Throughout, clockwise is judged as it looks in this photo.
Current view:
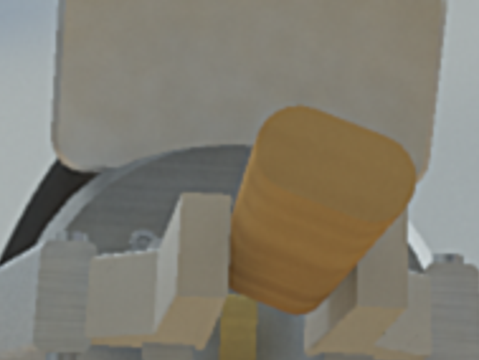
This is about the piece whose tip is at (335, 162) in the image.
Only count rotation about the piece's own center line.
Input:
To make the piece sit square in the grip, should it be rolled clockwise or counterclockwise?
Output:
counterclockwise
